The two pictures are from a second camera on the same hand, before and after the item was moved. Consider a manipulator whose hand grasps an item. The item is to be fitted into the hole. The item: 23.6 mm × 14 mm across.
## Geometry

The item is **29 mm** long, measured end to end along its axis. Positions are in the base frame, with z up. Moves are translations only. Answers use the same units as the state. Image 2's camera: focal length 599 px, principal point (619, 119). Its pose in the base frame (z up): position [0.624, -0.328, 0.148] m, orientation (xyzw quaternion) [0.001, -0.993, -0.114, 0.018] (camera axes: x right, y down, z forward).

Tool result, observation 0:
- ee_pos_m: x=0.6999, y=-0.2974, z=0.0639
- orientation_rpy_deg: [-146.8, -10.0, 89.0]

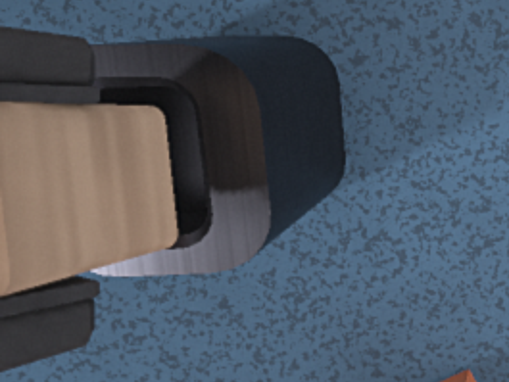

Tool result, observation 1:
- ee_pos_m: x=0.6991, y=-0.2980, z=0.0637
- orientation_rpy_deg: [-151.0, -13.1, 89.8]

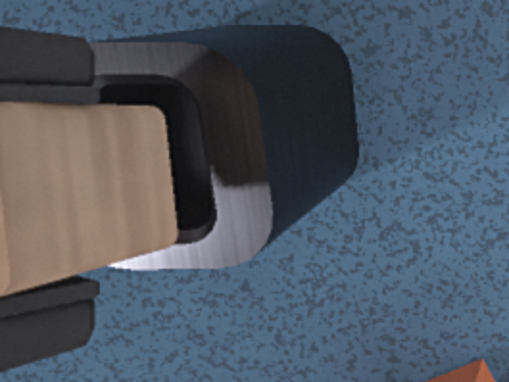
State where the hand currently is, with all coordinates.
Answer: x=0.6991, y=-0.2980, z=0.0637

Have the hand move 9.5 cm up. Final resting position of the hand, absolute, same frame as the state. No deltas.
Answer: x=0.6991, y=-0.2980, z=0.1587
